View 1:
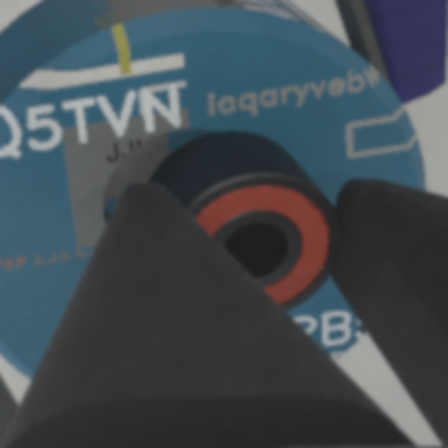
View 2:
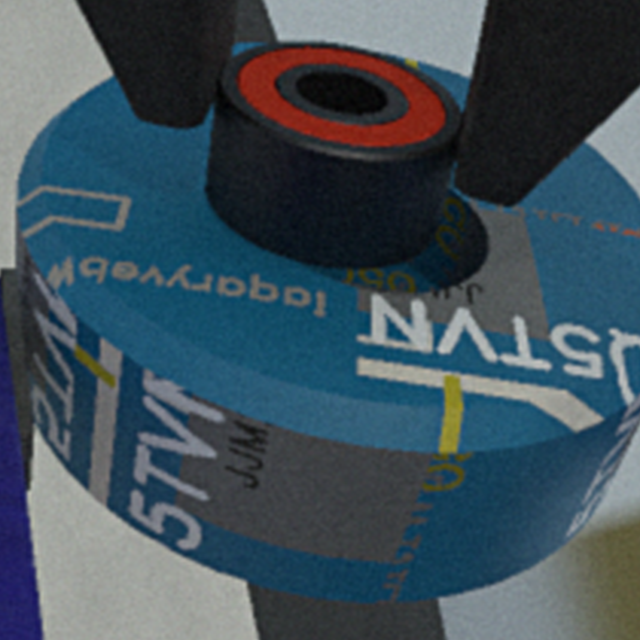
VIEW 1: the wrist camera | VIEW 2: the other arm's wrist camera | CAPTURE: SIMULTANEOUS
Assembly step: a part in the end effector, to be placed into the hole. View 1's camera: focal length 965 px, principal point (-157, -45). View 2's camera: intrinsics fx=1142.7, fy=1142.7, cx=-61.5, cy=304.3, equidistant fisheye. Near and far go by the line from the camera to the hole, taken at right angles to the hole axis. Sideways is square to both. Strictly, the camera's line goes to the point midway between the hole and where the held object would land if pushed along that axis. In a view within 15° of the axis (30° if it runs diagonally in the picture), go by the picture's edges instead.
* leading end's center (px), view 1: (222, 202)
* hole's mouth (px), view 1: (183, 200)
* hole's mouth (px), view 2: (373, 219)
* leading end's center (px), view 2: (322, 199)
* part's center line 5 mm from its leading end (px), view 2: (332, 146)
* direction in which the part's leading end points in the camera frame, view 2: [0.02, 0.79, 0.61]
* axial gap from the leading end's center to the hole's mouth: 0.0009 m
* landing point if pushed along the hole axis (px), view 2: (321, 208)
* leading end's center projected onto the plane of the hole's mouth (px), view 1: (220, 198)

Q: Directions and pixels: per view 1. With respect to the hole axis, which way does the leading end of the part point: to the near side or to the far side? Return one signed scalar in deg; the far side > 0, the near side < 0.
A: -1

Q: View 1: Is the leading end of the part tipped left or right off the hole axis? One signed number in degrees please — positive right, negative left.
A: 1
